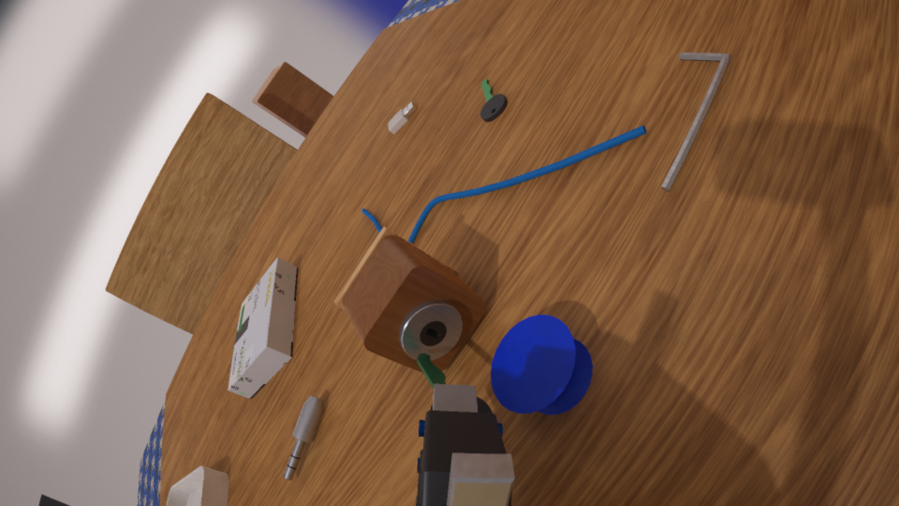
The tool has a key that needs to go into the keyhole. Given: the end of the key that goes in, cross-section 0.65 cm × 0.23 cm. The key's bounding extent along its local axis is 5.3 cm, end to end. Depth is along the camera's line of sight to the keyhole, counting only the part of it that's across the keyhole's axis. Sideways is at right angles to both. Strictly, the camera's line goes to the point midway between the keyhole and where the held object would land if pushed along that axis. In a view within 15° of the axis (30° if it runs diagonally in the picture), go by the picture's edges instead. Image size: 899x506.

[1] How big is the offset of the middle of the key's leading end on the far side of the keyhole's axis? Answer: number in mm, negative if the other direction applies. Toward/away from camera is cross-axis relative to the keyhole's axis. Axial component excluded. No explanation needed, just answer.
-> 4

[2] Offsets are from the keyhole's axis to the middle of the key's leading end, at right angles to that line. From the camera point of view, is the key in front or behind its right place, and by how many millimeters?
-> Behind, 4 mm

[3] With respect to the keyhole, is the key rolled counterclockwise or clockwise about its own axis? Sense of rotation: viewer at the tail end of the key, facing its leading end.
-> counterclockwise

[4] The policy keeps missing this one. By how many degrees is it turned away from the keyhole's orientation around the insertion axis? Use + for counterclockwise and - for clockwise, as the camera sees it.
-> 35°

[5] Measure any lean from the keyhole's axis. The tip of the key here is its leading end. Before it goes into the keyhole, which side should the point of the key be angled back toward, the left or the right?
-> It should be angled back toward the left.

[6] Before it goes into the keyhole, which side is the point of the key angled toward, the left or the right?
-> It's angled toward the right.

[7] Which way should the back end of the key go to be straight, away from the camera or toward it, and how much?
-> Away from the camera, 5 degrees.

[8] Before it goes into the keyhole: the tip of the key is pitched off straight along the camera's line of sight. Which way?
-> Away from the lens
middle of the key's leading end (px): [422, 355]
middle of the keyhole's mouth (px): [433, 333]
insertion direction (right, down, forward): [-0.43, -0.33, 0.84]
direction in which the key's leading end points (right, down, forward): [-0.37, -0.28, 0.89]
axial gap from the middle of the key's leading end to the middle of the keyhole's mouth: 3 mm
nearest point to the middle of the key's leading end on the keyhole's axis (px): [435, 336]
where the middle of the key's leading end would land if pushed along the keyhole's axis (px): [419, 352]
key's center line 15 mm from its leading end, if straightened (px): [436, 375]
